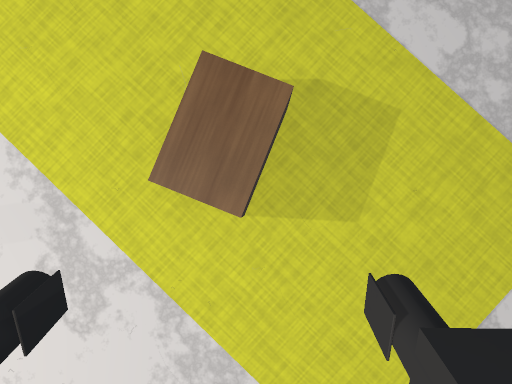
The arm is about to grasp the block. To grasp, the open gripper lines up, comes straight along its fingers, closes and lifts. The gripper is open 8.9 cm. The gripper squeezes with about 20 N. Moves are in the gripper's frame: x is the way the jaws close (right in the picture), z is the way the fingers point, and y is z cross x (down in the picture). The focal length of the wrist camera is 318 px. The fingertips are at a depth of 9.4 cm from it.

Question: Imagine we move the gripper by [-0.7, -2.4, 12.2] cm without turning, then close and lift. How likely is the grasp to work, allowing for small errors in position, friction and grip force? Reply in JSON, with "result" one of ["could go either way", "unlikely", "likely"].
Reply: {"result": "could go either way"}
